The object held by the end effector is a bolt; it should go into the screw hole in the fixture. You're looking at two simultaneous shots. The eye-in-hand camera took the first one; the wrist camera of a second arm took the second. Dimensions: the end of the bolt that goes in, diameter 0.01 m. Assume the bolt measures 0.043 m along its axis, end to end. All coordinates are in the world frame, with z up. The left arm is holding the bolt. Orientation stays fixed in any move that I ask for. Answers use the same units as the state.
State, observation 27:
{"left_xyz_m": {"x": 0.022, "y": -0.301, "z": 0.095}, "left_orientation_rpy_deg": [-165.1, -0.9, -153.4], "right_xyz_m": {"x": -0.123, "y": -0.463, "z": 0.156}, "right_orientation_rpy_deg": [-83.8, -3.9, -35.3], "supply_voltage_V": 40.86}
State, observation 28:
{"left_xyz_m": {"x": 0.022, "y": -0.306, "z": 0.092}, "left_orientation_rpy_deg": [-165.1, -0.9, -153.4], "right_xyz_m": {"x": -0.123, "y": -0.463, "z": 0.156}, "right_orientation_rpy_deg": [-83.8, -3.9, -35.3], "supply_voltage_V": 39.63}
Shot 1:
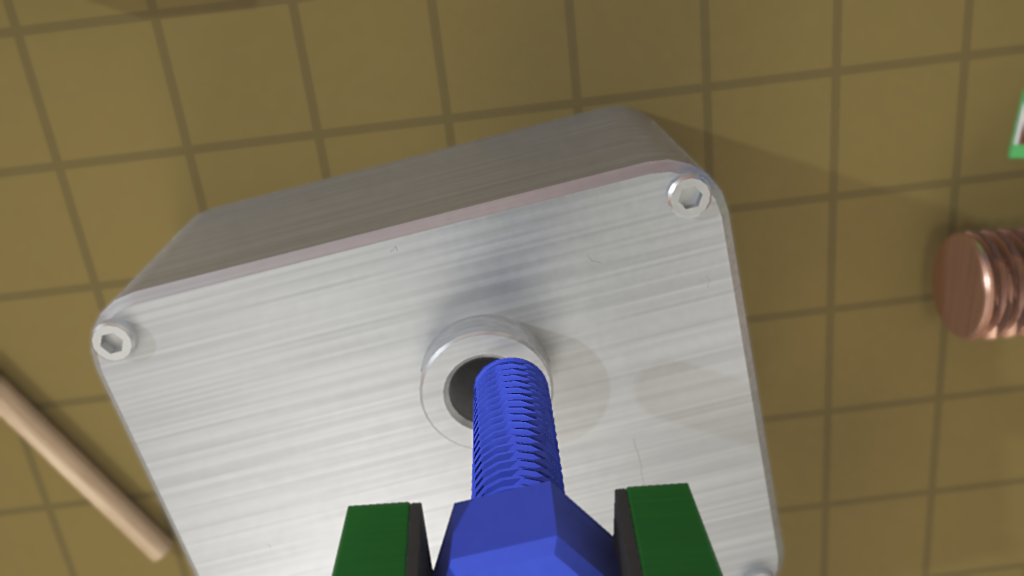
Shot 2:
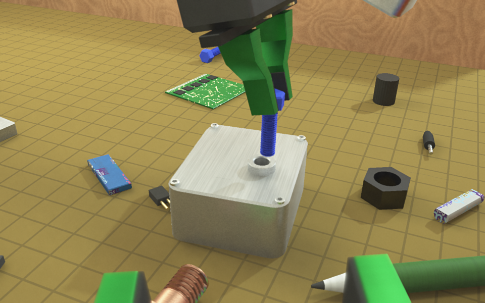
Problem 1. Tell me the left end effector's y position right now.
-0.306

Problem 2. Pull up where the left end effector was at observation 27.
{"x": 0.022, "y": -0.301, "z": 0.095}

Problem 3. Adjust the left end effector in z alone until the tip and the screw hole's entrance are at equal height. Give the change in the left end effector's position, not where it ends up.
{"x": 0.000, "y": 0.000, "z": -0.009}
